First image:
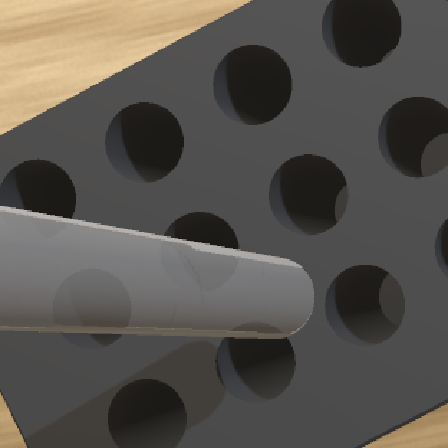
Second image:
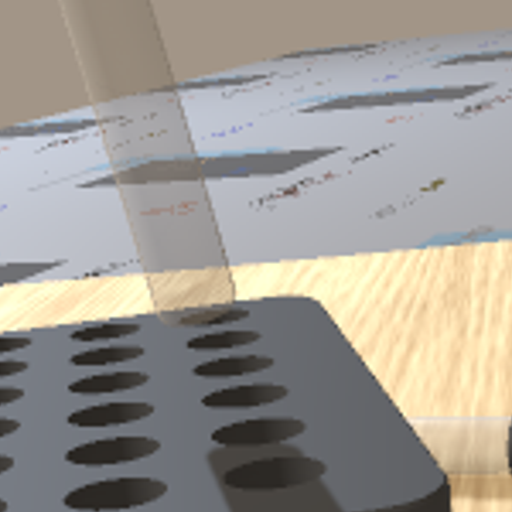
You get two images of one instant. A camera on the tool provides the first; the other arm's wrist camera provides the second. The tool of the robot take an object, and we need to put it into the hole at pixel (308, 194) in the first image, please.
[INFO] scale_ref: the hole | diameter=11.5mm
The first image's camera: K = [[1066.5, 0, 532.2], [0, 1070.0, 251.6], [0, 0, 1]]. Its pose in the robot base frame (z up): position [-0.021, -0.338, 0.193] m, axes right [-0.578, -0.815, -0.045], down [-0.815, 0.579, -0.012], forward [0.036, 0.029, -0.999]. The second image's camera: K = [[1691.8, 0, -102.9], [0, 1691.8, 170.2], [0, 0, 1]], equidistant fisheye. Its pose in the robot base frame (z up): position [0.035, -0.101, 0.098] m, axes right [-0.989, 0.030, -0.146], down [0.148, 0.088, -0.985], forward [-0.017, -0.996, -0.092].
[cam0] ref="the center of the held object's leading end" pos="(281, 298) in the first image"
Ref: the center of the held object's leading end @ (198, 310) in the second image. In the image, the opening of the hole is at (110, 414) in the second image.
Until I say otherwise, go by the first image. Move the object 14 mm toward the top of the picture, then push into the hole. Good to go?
No. Tilt the object's rear end 11° to the right and 5° toward the bottom of the picture, pivoting on its tip. Then make that move, and slide it straight in.
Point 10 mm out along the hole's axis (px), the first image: (289, 189)
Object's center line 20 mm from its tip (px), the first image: (197, 289)
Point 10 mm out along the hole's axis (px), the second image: (101, 339)
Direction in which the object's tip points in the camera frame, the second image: [0.32, 0.93, 0.21]
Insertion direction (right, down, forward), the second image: [0.15, 0.99, 0.09]
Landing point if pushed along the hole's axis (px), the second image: (210, 414)
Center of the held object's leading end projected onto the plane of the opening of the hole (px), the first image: (307, 295)
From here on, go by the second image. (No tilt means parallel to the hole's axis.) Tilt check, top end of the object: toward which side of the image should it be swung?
Right
